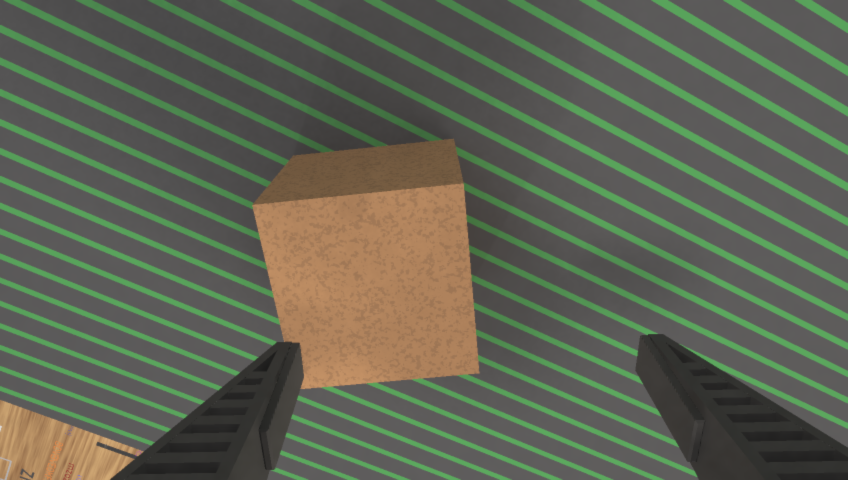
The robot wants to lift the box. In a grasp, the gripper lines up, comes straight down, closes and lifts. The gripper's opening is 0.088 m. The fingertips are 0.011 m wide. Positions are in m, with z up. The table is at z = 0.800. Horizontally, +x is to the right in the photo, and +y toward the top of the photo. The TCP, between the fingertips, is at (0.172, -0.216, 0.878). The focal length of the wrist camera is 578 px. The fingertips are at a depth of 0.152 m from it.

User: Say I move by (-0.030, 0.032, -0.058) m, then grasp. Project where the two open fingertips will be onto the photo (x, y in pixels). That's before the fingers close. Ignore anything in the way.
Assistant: (239, 178) and (502, 172)

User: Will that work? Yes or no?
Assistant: Yes
